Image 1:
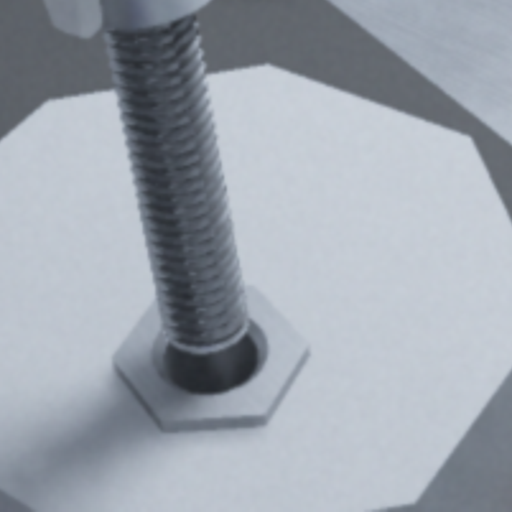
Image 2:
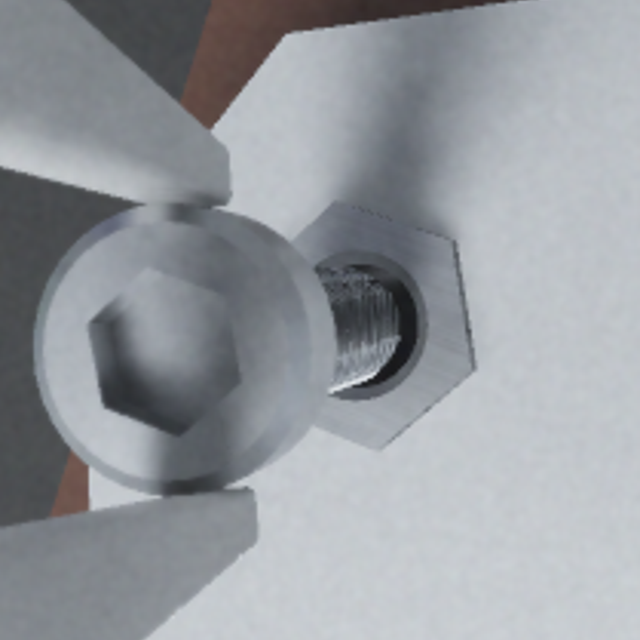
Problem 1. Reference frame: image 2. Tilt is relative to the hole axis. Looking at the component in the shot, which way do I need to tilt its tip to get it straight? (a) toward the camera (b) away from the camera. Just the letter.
a
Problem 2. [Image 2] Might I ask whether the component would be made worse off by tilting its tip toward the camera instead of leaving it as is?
No
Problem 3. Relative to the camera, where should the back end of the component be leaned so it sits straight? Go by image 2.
Away from the camera
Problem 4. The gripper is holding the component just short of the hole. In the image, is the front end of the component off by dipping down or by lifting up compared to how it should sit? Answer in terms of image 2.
up
